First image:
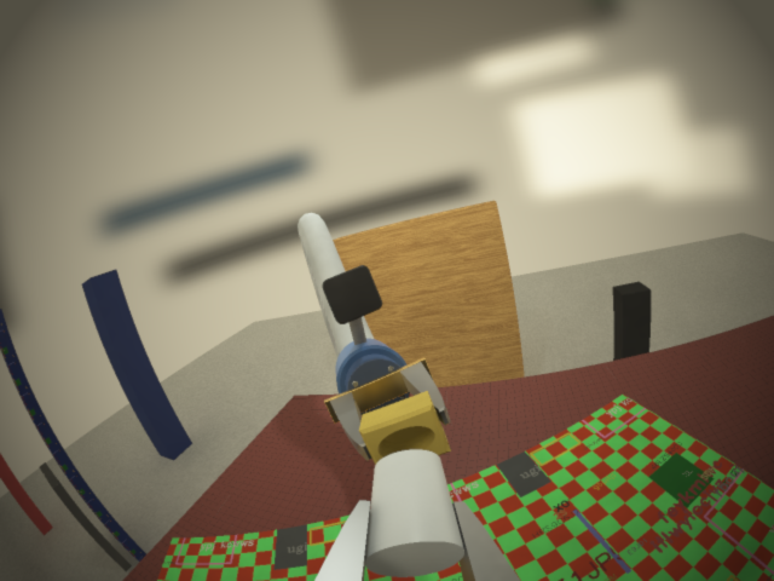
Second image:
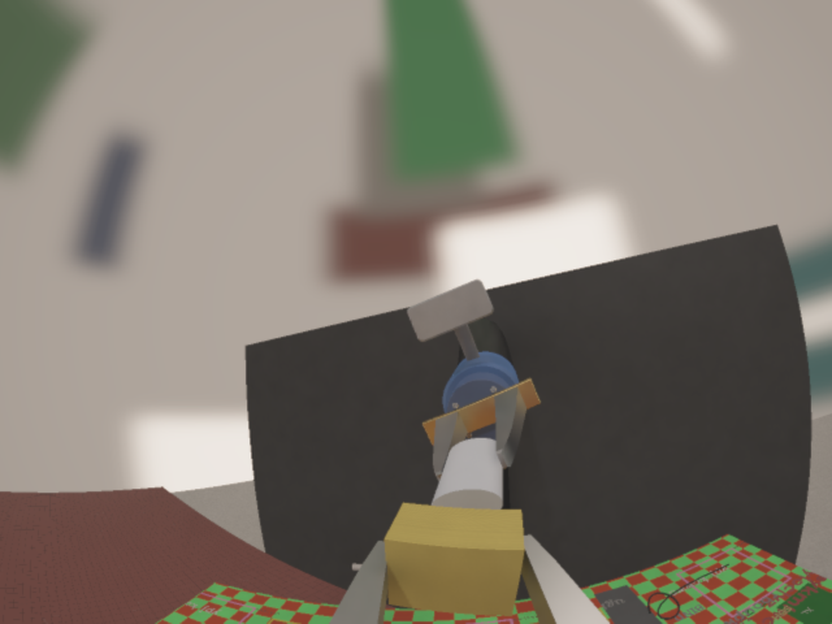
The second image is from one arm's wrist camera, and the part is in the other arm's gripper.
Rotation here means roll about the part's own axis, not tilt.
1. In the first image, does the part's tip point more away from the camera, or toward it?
away
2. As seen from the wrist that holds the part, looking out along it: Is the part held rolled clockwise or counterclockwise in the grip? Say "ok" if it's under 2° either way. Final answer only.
counterclockwise
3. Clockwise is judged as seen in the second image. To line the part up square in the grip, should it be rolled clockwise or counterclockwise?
counterclockwise
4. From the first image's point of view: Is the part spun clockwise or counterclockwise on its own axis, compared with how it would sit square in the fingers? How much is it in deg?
counterclockwise, 13°
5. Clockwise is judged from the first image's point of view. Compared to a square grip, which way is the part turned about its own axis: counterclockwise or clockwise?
counterclockwise
